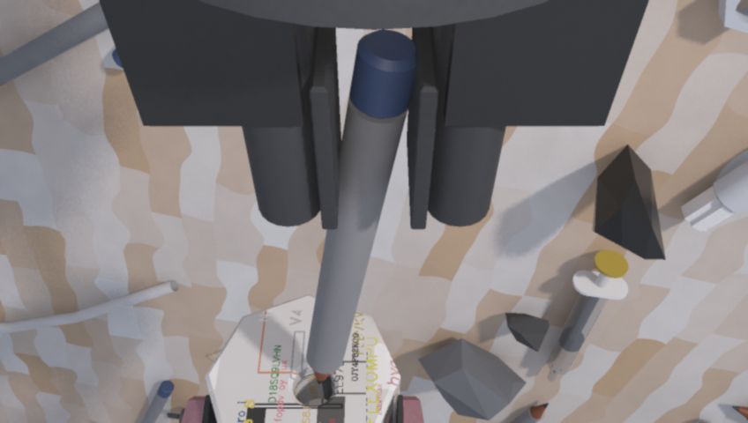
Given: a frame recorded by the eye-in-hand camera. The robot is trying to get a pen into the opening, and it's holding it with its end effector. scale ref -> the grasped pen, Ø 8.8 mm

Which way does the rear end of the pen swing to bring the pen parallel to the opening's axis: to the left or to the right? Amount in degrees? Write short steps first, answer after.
Leading end at (319, 382)
50 mm back along its center line: (343, 267)
If it were straight, that would be at (303, 265)
The difference has a component of 39.7 px to the right
At about 5.23 px/mm, that's 39.7 / 5.23 = 7.6 mm
Its rear end leans asin(7.6 / 50) = 9° that way, so its leading end points to the left
=> left, 9°

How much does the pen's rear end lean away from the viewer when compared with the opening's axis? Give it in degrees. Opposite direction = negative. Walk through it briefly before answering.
Leading end at (319, 382)
50 mm back along its center line: (343, 267)
If it were straight, that would be at (303, 265)
The difference has a component of 6.6 px toward the viewer
At about 4.25 px/mm, that's 6.6 / 4.25 = 1.6 mm
Its rear end leans asin(1.6 / 50) = 2° that way, so its leading end points away from the viewer
=> -2
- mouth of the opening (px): (313, 384)
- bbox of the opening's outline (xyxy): [292, 364, 334, 404]
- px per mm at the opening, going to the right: 4.1
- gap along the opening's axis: 0.2 mm
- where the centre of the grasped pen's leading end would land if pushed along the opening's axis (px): (319, 382)
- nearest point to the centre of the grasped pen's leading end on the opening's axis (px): (313, 383)
